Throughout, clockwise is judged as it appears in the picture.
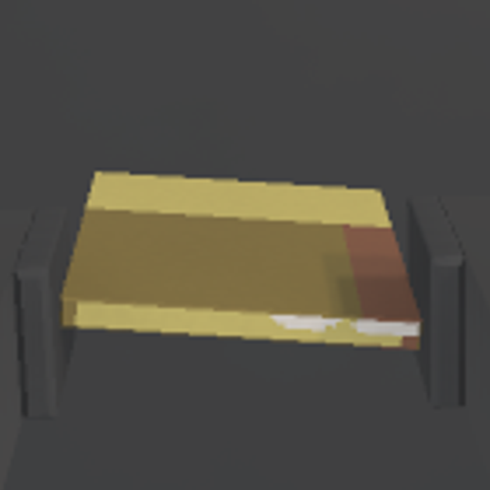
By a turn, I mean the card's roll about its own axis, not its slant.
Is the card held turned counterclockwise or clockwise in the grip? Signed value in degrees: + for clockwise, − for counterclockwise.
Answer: 6
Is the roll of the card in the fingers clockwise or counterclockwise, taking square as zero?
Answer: Clockwise
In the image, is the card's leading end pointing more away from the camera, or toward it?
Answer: Away
